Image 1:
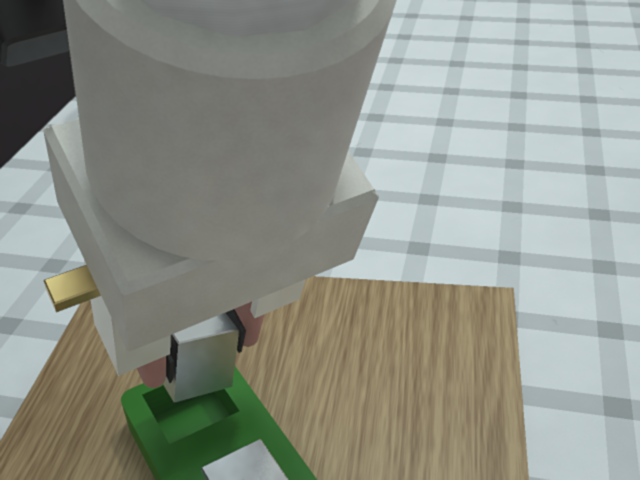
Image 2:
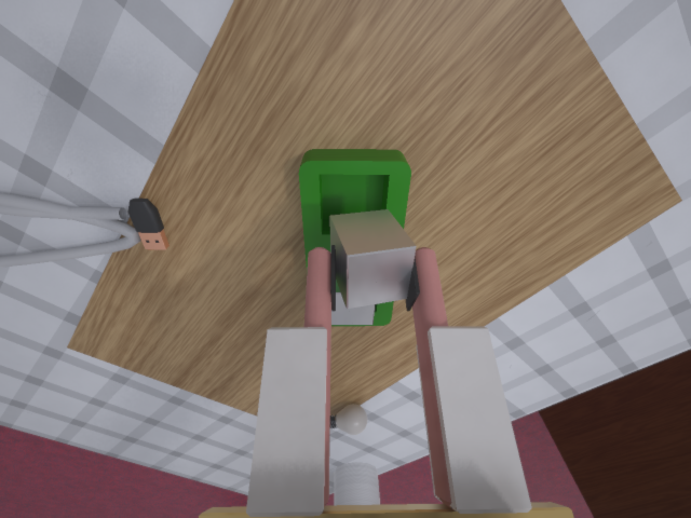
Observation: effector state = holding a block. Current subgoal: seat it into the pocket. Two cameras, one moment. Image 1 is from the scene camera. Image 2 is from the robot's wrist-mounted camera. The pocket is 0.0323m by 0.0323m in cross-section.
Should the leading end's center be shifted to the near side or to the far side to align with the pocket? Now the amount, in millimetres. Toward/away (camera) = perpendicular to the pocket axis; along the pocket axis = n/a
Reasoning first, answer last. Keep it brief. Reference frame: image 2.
Image 2: leading end at (358, 237), pocket at (353, 206)
Image 1: leading end at (191, 376), pocket at (190, 402)
Let g be the gap along the axis, d the offset away from image 2's camera, and s the offset to the right in image 2
s ≈ 0.9 mm
In image 2 it looks 13.7 mm out along the axis: 0.45 g + 0.89 d - 0.01 s = 13.7
In image 1 it looks 10.5 mm out along the axis: 0.68 g - 0.69 d + 0.25 s = 10.5
Solving: g = 20.3 mm, d = 5.1 mm
=> 5.1 mm to the near side
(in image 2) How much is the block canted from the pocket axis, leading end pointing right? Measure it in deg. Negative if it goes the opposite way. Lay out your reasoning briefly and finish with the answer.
Leading end at (358, 237)
30 mm back along its center line: (380, 279)
If it were straight, that would be at (362, 280)
The difference has a component of 18.2 px right
At about 2.73 px/mm, that's 18.2 / 2.73 = 6.7 mm
Its back end leans asin(6.7 / 30) = 13° that way, so its leading end points left
=> -13
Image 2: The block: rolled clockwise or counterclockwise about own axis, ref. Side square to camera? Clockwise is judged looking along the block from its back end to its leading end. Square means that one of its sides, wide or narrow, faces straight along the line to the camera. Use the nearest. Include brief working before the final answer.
Across its leading end, its midline runs from (331, 240) to (384, 234)
Square to the camera, that would run from (334, 250) to (382, 224)
So it's rolled about 25° clockwise
=> Clockwise
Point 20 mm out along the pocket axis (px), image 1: (183, 370)
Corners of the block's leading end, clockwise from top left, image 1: (152, 365), (206, 352), (230, 387), (174, 402)
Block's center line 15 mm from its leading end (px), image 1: (193, 347)
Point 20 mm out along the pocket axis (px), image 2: (355, 227)
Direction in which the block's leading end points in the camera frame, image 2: [-0.24, -0.57, 0.79]
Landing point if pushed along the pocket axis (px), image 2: (356, 215)
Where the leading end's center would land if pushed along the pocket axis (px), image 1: (197, 408)
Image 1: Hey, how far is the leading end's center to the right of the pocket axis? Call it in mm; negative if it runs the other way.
2.7
